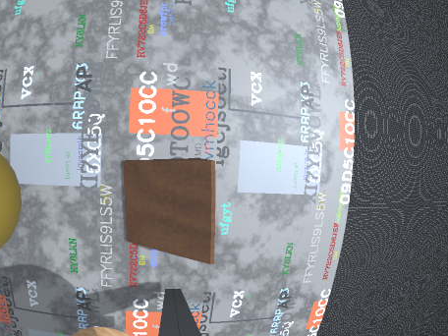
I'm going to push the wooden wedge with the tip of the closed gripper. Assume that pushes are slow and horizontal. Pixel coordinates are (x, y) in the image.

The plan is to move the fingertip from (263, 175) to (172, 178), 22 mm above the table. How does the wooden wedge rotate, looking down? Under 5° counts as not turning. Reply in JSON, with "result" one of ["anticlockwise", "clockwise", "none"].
{"result": "anticlockwise"}
